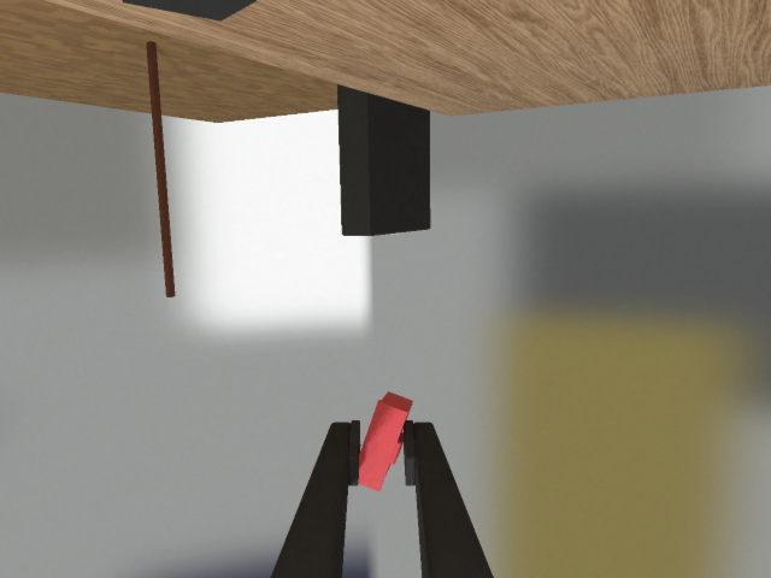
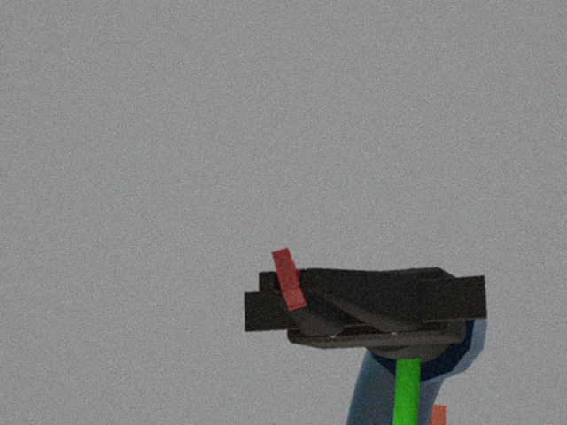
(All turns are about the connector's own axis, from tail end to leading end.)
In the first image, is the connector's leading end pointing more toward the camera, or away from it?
Away
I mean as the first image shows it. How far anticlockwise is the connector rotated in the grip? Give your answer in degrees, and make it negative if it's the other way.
-19
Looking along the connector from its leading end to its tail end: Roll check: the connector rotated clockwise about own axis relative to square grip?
No
